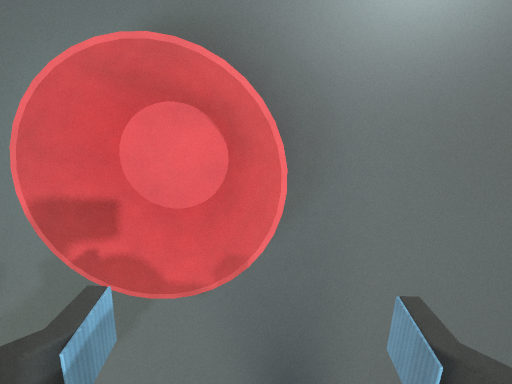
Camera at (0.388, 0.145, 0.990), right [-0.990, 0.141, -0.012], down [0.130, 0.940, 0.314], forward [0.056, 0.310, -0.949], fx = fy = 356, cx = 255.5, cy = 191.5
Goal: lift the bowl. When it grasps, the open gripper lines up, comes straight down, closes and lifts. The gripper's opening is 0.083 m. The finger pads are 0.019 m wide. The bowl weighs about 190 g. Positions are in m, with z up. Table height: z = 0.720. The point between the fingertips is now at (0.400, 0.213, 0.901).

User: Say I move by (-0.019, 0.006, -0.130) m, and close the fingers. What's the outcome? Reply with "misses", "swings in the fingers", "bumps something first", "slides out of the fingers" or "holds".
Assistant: swings in the fingers

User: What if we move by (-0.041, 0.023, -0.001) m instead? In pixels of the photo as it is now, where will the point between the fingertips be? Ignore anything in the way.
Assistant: (391, 363)

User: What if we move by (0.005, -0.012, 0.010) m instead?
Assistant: (227, 308)
